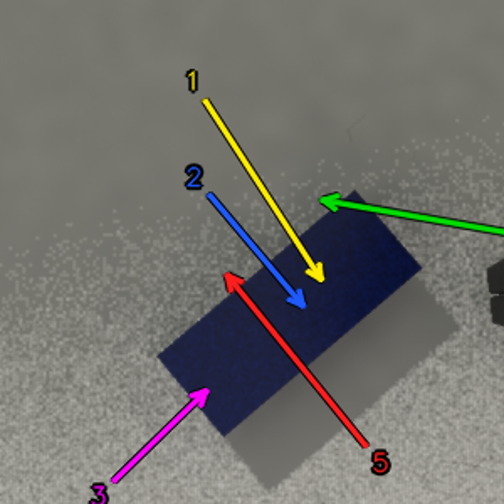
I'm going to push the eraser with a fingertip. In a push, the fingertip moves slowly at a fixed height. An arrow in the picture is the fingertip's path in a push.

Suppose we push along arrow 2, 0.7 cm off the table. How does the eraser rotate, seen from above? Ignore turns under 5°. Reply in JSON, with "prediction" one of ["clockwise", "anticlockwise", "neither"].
{"prediction": "clockwise"}
